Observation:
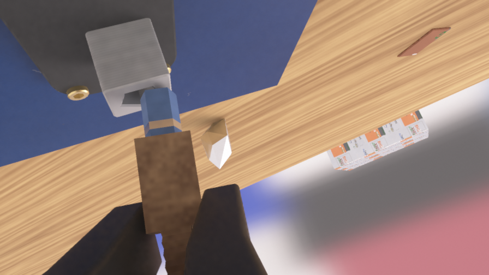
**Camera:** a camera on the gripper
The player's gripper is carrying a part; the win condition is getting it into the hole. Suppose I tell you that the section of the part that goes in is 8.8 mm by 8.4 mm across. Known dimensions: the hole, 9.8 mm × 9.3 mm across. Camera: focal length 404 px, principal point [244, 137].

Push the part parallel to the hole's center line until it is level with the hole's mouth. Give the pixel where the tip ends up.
[156, 90]

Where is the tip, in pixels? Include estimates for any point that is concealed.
[157, 94]

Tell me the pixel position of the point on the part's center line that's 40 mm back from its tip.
[182, 262]

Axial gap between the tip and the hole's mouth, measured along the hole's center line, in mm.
0.9 mm

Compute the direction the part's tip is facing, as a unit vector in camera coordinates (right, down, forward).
[-0.19, -0.96, 0.23]

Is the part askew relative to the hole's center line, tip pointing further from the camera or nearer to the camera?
nearer

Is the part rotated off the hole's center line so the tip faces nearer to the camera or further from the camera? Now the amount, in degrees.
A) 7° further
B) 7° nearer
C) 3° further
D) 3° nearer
D

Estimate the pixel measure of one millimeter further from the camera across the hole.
1.7

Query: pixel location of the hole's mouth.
[140, 97]

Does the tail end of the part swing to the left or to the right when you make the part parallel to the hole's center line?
right

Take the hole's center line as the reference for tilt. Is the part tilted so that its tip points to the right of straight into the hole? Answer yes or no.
yes
